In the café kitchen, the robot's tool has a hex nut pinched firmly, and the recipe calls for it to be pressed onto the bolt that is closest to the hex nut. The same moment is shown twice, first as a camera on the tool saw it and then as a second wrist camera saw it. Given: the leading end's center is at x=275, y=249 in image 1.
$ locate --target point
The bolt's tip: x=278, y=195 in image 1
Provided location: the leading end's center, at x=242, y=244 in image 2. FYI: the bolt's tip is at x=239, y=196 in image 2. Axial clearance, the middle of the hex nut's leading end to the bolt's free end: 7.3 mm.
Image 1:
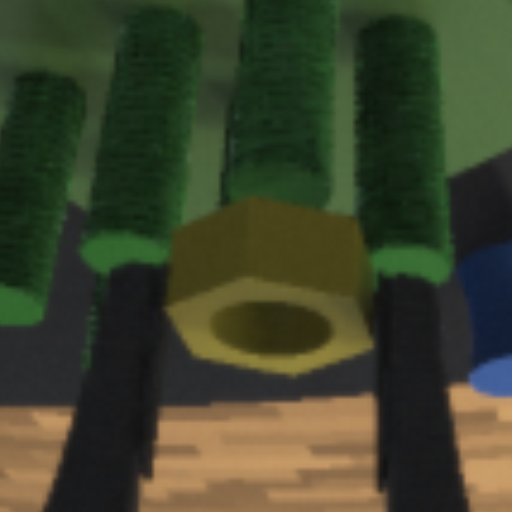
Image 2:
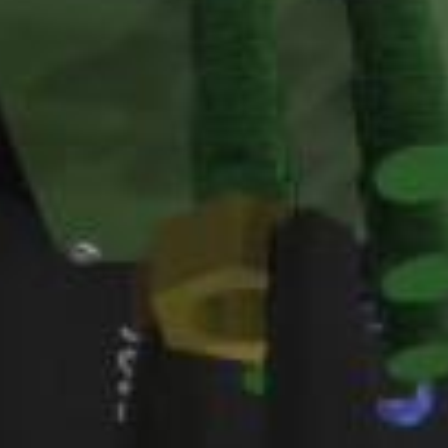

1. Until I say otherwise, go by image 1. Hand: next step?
It's lined up and straight, so guide it straight on.
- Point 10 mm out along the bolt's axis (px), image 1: x=274, y=270
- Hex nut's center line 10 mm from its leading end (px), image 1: x=271, y=328
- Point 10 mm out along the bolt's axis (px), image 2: x=243, y=263
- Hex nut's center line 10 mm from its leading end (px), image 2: x=246, y=316
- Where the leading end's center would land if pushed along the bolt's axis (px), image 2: x=239, y=196
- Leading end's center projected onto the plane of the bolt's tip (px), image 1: x=278, y=195
